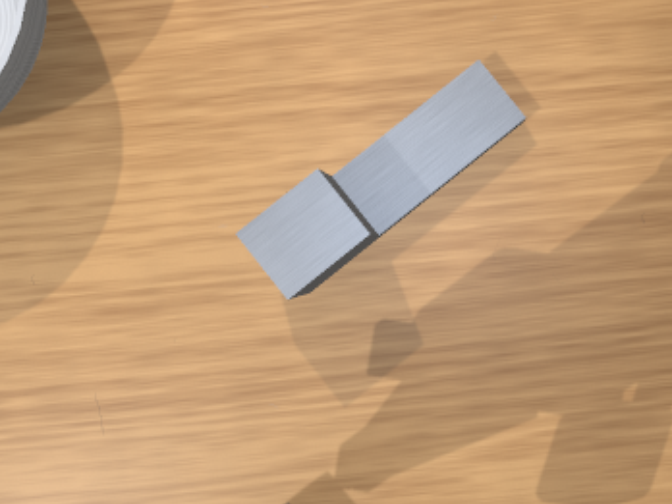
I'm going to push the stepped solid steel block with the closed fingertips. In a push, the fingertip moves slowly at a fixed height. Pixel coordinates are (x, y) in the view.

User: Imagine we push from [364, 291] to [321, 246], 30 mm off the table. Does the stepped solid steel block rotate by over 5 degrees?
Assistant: Yes.
